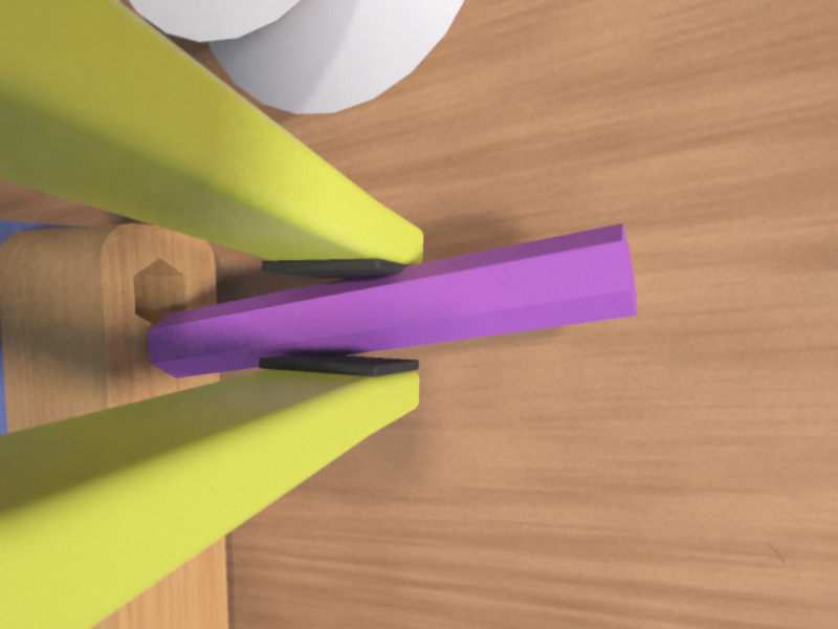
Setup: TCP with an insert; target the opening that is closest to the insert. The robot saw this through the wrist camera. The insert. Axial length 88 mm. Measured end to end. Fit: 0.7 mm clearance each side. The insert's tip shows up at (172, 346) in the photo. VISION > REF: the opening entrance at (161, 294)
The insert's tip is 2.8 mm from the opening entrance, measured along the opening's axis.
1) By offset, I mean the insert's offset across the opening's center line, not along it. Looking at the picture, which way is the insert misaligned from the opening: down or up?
Down

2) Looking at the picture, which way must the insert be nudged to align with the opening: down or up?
Up

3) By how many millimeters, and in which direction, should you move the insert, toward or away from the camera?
0.9 mm toward the camera

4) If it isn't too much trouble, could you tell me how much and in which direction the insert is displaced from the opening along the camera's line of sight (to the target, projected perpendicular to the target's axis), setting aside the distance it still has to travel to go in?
0.9 mm away from the camera

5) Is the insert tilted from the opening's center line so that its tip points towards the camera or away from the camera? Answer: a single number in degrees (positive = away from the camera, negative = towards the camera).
1

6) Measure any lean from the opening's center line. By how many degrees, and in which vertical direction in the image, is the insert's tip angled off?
9° down

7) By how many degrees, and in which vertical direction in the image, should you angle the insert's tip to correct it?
9° up

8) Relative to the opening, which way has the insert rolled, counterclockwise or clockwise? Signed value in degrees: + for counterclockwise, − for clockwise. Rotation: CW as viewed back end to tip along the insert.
-5

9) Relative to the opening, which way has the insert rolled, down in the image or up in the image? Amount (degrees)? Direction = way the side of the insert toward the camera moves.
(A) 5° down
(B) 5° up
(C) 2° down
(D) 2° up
B
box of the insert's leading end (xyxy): [147, 315, 195, 376]
